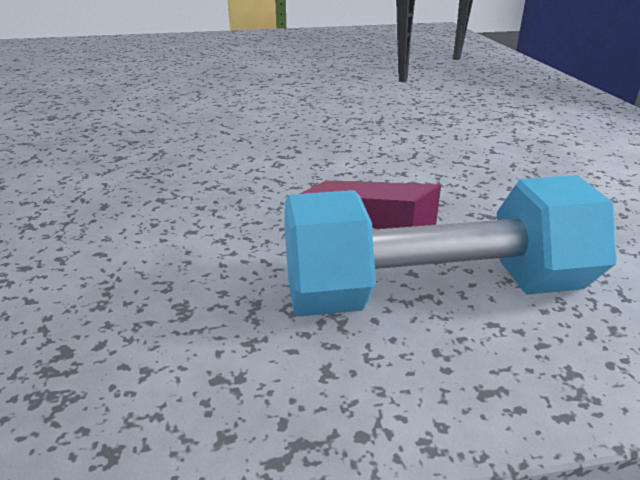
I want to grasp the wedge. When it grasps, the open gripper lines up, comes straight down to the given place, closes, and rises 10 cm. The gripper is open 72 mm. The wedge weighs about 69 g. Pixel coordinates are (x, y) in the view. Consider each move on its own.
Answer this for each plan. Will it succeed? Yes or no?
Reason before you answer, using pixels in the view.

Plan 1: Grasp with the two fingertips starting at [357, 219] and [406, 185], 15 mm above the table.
Way in: clear.
The fingers overlap it by 10 mm from their tips.
Width at the pads: 35 mm
Once gripped, the pads press on it head-on.
Weight: about 69 g
Center of mass: [380, 203], 3 mm horizontally from the middle of where it's gripped
The pads can hold that.
Answer: Yes

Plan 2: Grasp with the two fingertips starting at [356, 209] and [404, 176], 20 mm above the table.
Way in: clear.
The fingers overlap it by 4 mm from their tips.
Width at the pads: 36 mm
Once gripped, the pads press on it head-on.
Weight: about 69 g
Center of mass: [380, 203], 2 mm horizontally from the middle of where it's gripped
The pads can hold that.
Answer: Yes

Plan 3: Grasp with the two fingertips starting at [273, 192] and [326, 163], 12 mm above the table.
Way in: clear.
Between the pads: nothing. They close 38 mm to the side of it.
Answer: No

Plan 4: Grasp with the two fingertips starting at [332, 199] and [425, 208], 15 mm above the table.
Way in: a finger hits the wedge at [433, 188].
Answer: No

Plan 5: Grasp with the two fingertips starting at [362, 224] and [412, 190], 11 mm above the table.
Way in: clear.
The fingers overlap it by 15 mm from their tips.
Width at the pads: 35 mm
Once gripped, the pads press on it head-on.
Weight: about 69 g
Center of mass: [380, 203], 7 mm horizontally from the middle of where it's gripped
The pads can hold that.
Answer: Yes

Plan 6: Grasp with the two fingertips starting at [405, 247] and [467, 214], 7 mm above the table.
Way in: clear.
Between the pads: nothing. They close 6 mm to the side of it.
Answer: No
